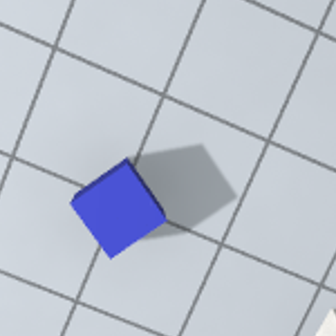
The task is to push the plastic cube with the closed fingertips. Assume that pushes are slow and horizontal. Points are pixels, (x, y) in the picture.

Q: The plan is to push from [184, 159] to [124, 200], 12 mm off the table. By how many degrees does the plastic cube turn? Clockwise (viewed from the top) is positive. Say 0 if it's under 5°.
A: 0
